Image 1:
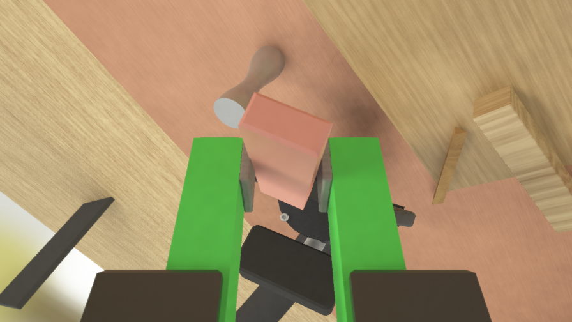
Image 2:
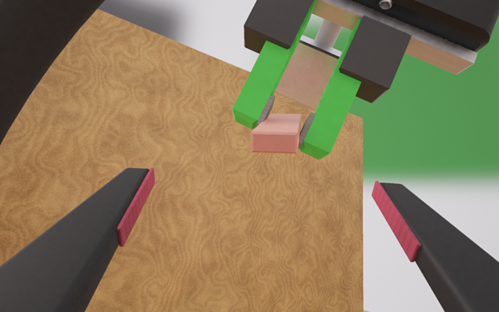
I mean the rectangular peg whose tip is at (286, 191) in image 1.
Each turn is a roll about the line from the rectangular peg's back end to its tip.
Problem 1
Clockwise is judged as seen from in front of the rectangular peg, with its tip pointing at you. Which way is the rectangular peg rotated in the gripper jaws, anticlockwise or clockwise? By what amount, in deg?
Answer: Anticlockwise, 23.5°

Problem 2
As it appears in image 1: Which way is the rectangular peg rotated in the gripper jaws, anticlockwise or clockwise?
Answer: Clockwise

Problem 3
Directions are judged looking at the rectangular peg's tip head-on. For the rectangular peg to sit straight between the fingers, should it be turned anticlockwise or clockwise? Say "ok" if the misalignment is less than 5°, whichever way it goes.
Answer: Clockwise
